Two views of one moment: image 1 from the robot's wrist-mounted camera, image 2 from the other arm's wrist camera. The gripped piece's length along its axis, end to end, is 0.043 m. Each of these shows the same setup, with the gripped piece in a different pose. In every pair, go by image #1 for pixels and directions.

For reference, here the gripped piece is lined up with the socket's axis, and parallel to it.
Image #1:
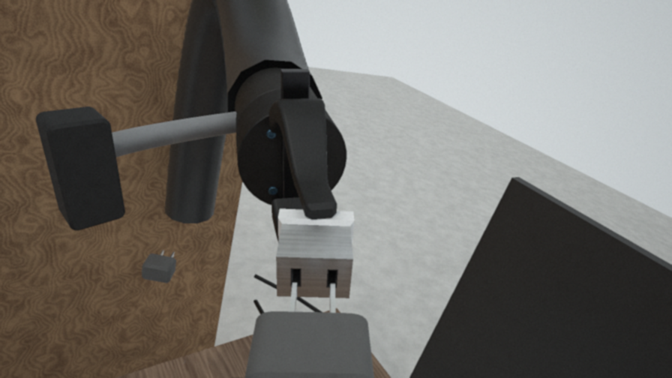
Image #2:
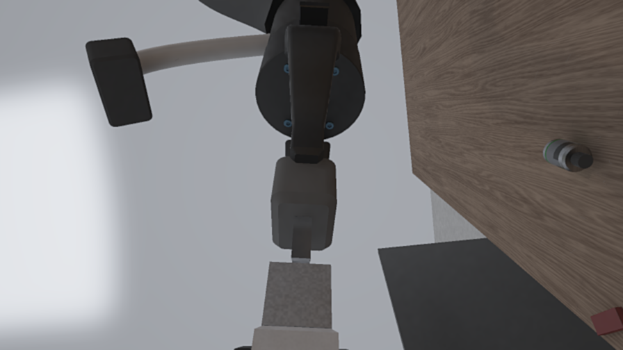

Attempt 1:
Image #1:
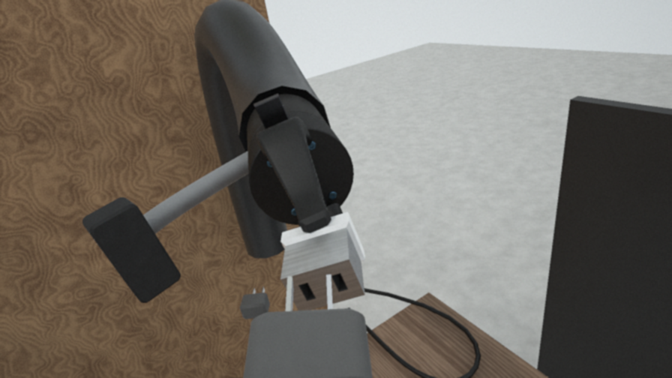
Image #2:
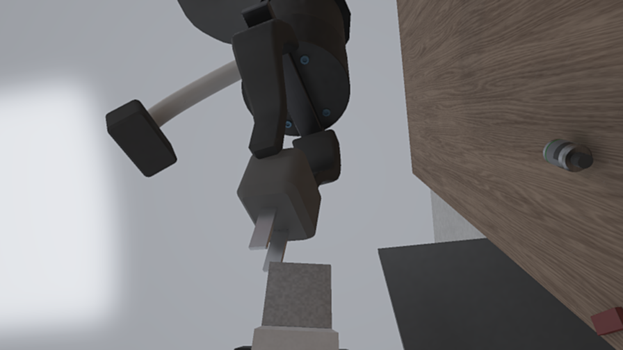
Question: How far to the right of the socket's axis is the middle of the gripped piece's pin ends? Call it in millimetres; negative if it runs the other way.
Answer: -4.8
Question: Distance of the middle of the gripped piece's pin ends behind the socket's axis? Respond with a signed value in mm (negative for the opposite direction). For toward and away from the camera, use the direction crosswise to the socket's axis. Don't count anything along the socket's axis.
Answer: -11.2
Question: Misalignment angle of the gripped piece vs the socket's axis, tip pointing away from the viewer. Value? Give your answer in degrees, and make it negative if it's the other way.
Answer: -6
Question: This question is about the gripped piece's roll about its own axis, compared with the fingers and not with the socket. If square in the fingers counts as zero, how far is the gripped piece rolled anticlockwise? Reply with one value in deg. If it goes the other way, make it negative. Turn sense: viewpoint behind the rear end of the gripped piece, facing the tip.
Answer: 4
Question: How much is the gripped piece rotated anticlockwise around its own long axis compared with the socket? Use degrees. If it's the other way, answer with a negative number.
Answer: -19
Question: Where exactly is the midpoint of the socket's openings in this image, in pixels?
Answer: (323, 287)
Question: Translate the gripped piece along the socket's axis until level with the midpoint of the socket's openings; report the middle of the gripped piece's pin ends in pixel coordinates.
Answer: (310, 263)
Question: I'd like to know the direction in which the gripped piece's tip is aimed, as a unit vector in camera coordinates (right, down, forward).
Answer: [-0.05, -0.59, 0.81]

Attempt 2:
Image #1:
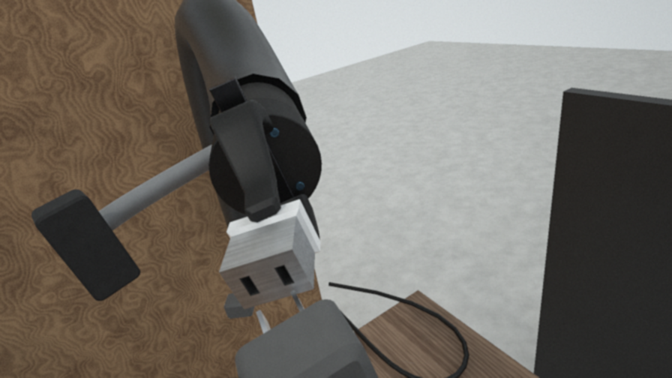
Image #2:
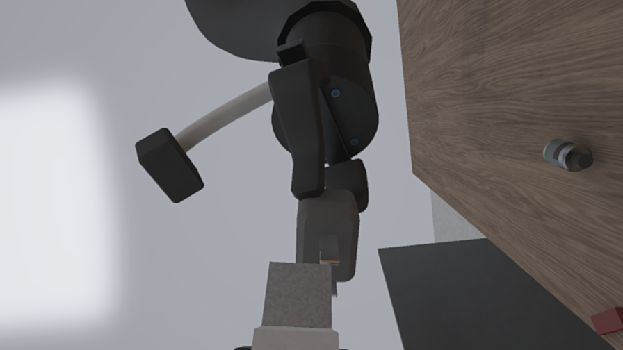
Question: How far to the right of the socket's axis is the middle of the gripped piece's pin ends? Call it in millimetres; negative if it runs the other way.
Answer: 5.2
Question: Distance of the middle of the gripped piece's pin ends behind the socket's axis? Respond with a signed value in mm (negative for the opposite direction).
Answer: 8.0
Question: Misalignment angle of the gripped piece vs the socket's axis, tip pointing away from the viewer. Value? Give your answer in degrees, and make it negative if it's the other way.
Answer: 12
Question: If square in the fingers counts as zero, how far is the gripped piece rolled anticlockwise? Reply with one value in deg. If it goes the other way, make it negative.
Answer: 25
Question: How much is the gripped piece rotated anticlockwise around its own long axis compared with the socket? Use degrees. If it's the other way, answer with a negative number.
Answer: -1
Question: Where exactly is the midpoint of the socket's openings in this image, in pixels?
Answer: (267, 280)
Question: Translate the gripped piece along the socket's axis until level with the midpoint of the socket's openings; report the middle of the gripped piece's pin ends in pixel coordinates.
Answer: (279, 299)
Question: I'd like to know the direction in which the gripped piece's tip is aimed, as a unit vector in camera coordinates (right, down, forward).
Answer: [-0.38, -0.34, 0.86]
